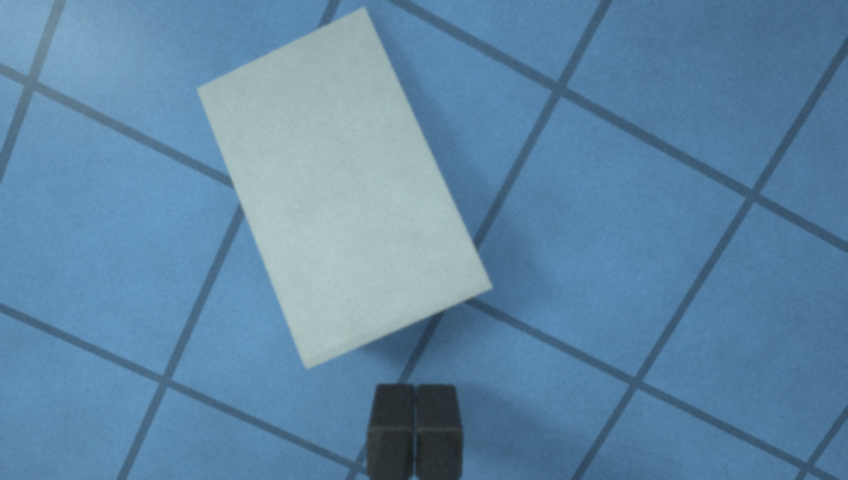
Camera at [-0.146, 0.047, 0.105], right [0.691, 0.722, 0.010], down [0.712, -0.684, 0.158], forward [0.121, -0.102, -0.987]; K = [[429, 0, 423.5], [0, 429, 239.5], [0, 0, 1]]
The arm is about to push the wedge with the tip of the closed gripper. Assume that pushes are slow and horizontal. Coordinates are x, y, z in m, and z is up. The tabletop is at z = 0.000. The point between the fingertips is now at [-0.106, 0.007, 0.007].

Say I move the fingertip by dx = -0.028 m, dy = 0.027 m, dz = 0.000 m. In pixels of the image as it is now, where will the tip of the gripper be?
[415, 251]

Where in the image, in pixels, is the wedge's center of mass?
[356, 215]

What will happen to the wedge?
It slides, and turns counterclockwise by about 10° (seen from above).
